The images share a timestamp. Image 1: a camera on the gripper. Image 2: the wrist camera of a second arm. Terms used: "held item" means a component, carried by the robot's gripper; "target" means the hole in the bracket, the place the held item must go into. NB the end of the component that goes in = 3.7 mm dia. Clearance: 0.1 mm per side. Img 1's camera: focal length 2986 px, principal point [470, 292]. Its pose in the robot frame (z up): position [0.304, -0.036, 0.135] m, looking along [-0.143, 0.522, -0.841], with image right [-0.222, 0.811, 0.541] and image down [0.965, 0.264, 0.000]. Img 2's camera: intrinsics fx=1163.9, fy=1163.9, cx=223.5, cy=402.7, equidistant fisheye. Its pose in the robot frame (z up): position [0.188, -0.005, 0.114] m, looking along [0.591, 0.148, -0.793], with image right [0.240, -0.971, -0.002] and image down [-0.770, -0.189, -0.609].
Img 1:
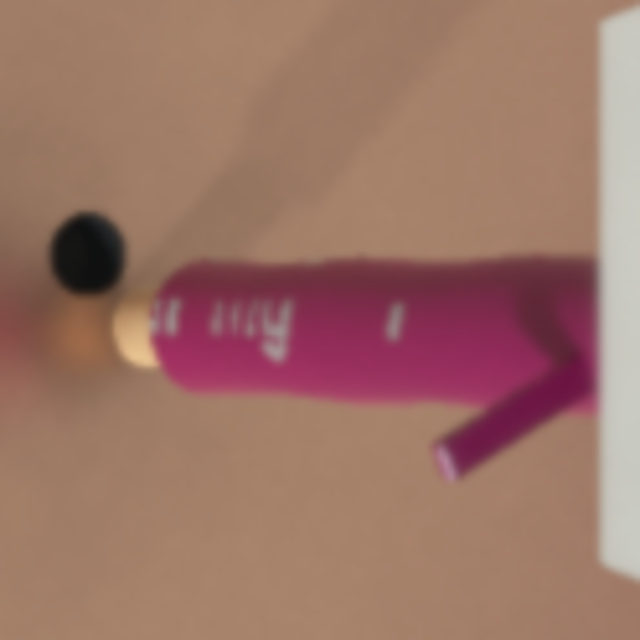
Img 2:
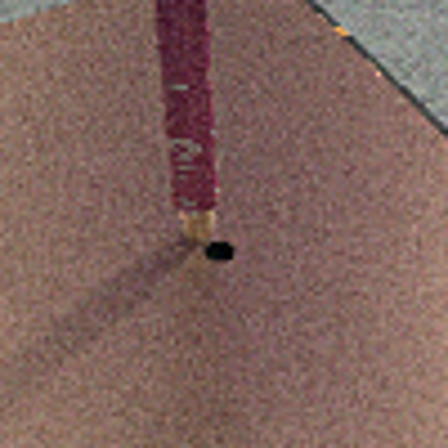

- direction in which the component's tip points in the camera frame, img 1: [-0.57, 0.00, 0.82]
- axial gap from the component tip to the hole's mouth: 0.7 mm
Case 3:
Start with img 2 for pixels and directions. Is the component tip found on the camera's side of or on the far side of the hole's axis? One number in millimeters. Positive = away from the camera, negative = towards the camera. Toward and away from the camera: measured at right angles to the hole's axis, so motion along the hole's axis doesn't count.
3.2
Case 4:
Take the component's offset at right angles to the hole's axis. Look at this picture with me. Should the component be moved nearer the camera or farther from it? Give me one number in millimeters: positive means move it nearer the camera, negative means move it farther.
+3.2 mm
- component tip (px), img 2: [198, 230]
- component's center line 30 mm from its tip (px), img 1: [535, 334]
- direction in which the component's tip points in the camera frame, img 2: [0.04, 0.61, 0.79]
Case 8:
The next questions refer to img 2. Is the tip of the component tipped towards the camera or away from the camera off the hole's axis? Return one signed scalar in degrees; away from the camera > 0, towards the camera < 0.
0
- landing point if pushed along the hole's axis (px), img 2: [198, 234]
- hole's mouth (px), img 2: [220, 251]
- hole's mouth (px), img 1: [88, 254]
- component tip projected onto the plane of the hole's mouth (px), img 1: [140, 325]
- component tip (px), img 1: [147, 325]
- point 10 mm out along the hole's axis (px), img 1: [190, 252]
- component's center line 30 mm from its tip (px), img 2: [182, 32]
